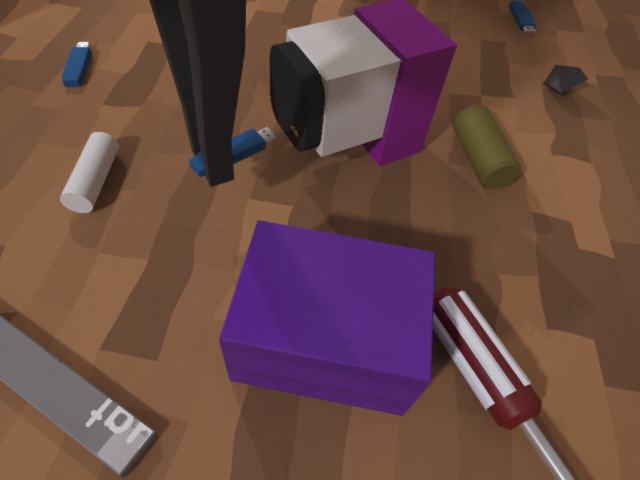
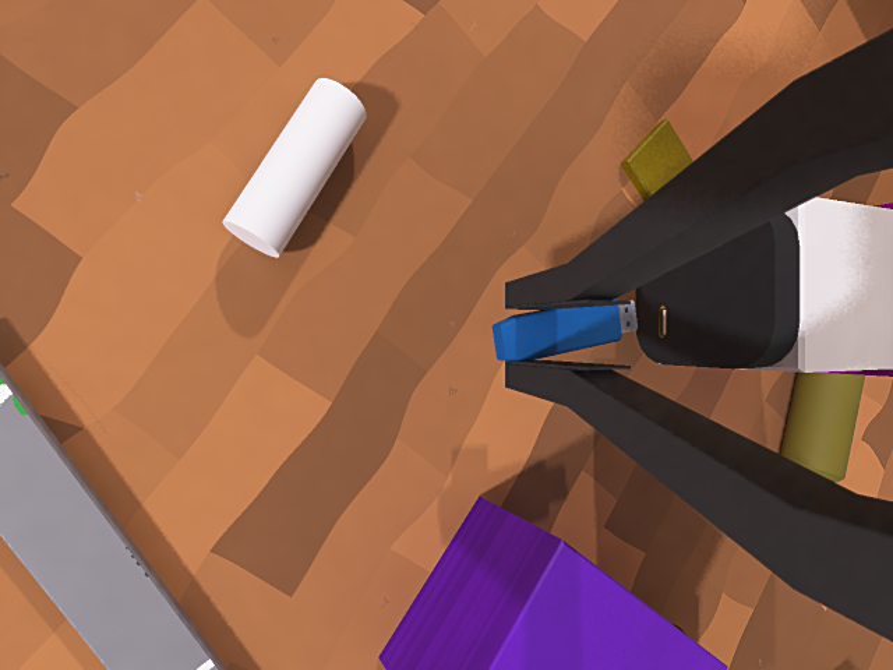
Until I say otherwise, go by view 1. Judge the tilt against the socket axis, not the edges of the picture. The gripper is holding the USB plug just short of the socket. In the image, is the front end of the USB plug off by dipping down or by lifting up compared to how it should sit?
up
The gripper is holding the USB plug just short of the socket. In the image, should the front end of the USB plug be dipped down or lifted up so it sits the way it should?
down
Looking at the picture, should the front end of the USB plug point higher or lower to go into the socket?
lower
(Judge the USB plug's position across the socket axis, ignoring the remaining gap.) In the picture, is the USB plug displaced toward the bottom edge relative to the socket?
No
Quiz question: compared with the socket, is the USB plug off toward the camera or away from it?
Away from it
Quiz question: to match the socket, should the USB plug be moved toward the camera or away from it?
Toward it
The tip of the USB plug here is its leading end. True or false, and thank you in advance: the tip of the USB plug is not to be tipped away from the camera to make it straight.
True
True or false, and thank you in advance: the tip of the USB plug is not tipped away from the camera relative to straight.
False
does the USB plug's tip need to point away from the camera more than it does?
no
